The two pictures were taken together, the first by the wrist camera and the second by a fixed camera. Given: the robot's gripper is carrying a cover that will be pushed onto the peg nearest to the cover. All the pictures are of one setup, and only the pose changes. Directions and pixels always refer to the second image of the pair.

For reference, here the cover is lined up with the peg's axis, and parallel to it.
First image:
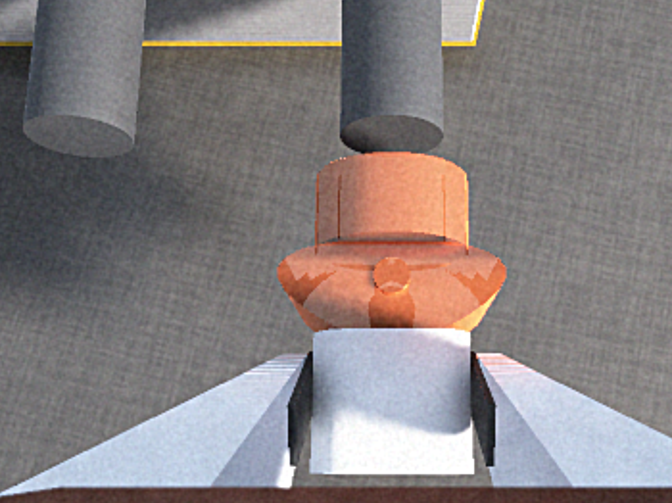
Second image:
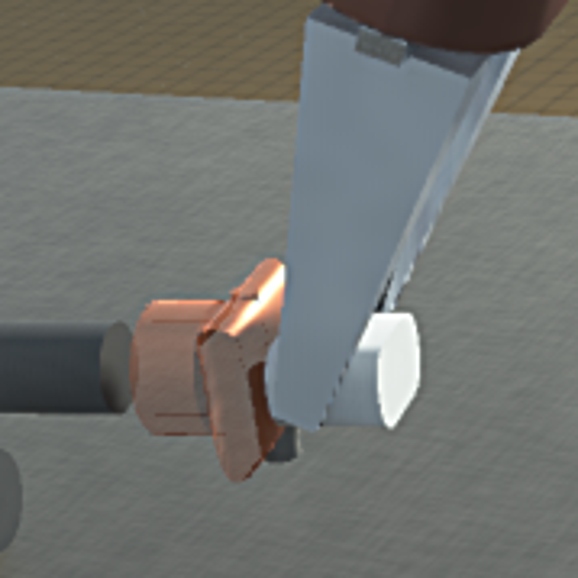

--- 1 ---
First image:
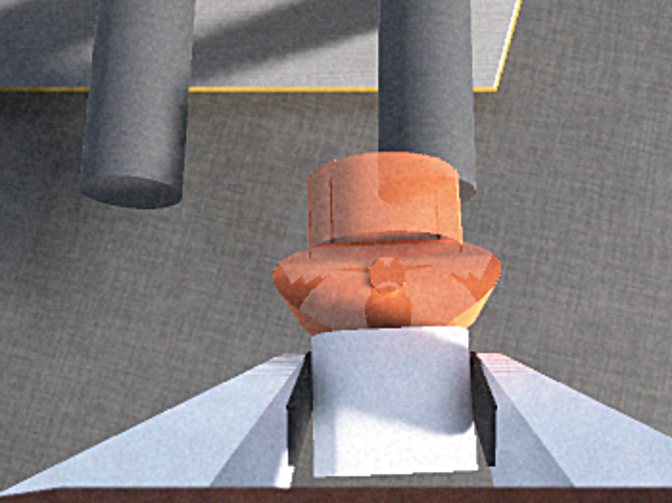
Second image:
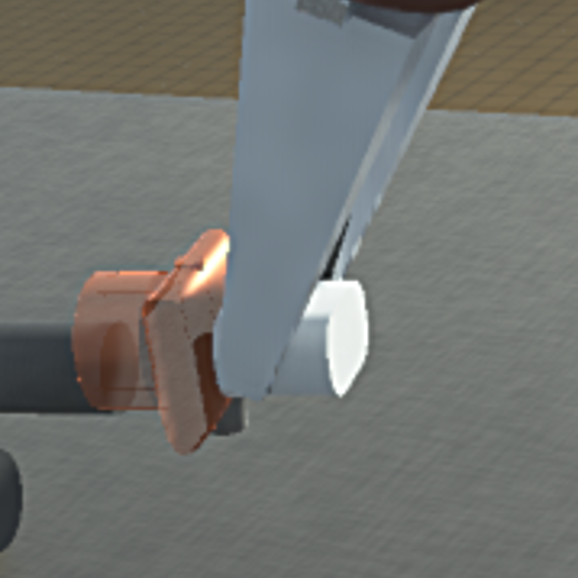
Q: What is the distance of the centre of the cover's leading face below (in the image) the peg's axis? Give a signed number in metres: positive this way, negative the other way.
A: -0.0068
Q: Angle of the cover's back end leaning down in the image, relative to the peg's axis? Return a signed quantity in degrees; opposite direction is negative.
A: -1
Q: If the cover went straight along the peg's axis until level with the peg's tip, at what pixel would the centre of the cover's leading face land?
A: [94, 341]
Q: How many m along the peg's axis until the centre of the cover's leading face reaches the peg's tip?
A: 0.0015 m

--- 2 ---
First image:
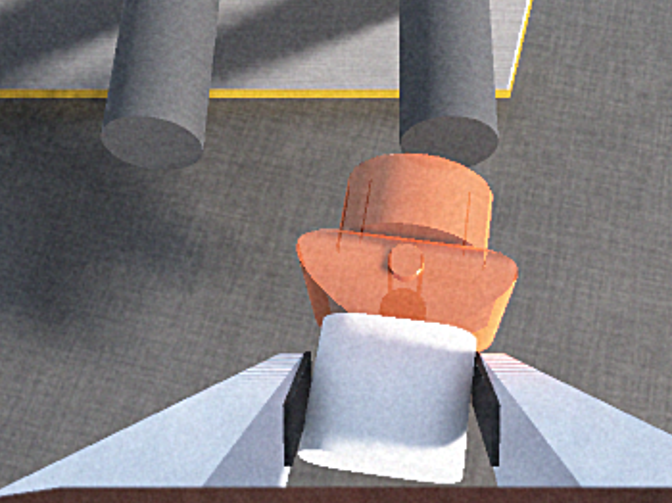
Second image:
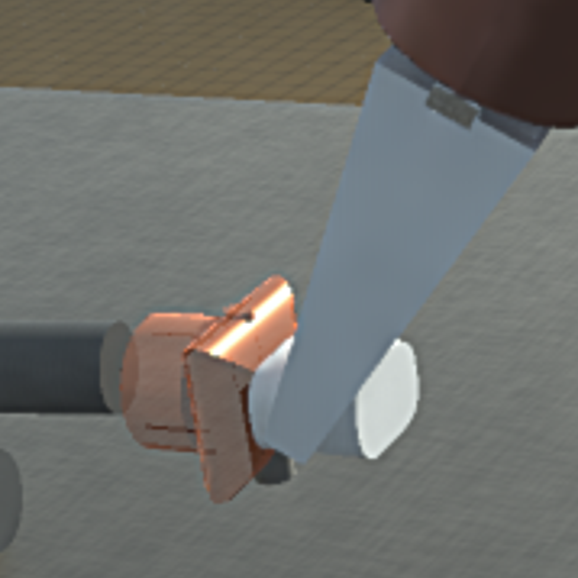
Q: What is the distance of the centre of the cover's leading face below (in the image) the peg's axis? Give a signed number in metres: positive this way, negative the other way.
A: 0.0031
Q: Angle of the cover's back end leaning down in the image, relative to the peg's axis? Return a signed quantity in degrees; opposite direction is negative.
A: 4
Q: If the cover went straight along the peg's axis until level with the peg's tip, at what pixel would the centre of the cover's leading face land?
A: [108, 380]
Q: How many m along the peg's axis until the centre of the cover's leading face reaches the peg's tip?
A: 0.0132 m

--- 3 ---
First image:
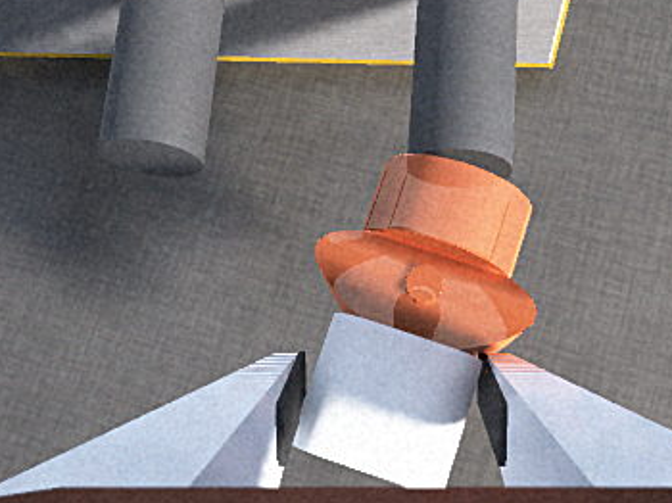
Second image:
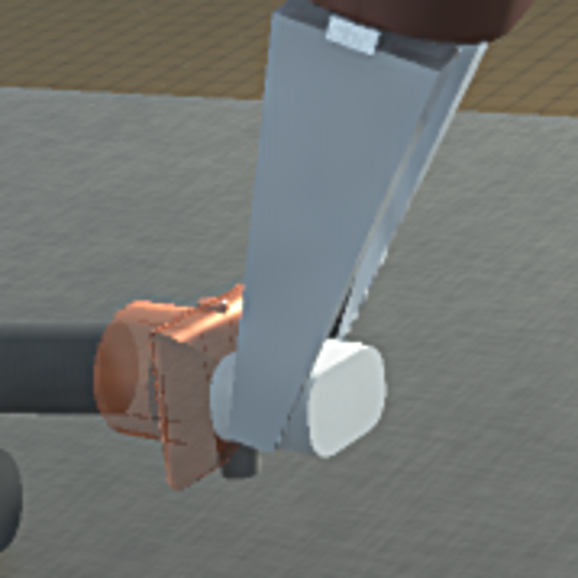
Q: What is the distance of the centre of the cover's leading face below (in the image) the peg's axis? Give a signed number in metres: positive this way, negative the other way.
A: 0.0000
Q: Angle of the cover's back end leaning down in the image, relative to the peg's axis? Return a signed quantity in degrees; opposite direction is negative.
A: 7
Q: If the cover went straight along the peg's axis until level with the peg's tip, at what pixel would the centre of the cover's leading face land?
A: [119, 368]
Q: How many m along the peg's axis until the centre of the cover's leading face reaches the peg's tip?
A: 0.0045 m

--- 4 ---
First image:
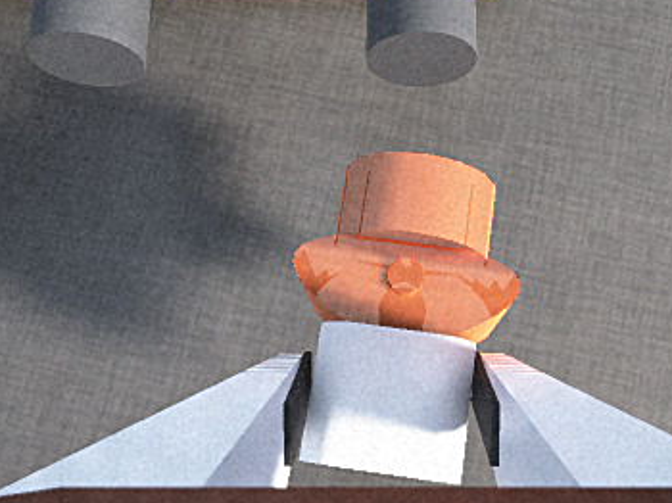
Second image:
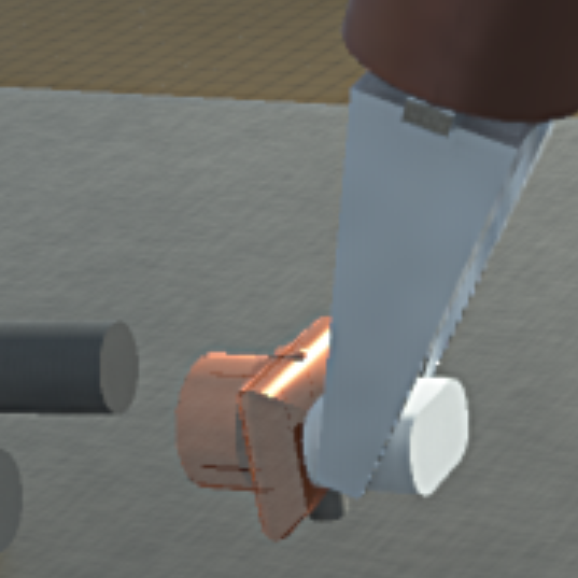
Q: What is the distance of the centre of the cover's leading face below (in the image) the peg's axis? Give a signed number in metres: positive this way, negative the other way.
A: 0.0132
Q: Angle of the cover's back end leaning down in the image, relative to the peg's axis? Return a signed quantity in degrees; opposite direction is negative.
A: 3
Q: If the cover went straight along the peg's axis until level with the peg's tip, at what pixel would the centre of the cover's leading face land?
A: [129, 419]
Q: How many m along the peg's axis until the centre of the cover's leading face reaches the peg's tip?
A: 0.0224 m
